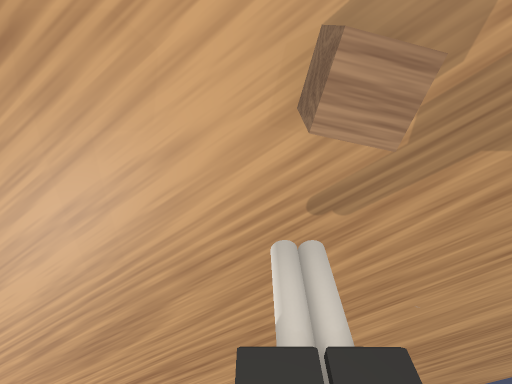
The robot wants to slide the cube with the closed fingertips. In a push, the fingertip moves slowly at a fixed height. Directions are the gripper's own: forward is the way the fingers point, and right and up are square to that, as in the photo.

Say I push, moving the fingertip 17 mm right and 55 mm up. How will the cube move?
It slides, and turns counterclockwise by about 15° (seen from above).

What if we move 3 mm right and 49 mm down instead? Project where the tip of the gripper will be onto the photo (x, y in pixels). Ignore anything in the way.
(293, 319)

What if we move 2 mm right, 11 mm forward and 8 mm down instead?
(297, 244)

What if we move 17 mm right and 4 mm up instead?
(340, 240)
